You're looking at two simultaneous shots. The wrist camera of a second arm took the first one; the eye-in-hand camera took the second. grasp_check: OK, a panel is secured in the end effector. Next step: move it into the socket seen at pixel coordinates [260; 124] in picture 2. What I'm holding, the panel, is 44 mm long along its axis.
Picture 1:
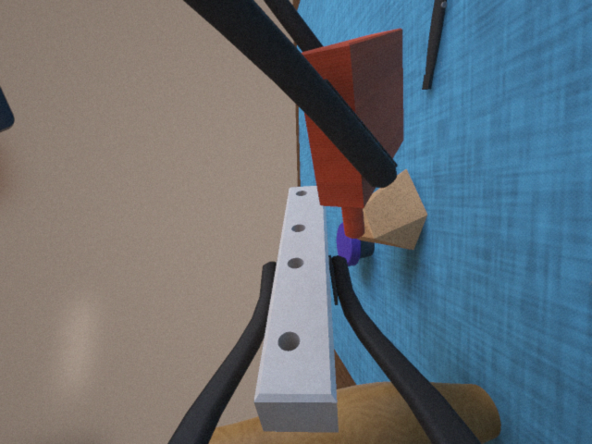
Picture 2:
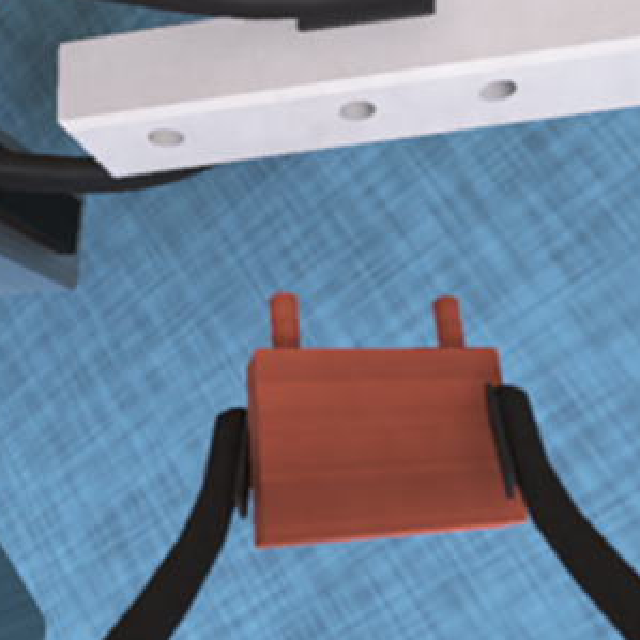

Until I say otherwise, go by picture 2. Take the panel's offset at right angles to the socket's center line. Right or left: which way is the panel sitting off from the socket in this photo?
right
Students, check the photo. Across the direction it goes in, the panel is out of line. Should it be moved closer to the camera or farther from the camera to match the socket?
Closer
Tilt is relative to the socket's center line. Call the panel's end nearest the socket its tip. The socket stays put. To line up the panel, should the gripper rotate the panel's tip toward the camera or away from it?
Rotate the tip 5° toward the camera.
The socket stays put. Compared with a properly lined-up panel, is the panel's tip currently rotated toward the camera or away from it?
The tip is rotated 5° away from the camera.
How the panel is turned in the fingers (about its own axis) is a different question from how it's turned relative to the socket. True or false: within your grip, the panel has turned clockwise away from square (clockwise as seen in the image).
True
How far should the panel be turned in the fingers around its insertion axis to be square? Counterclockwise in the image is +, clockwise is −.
21°
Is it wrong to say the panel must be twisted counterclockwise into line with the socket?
No
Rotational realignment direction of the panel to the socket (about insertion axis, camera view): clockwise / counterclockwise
counterclockwise
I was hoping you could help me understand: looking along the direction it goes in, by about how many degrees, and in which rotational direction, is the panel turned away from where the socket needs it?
24° clockwise
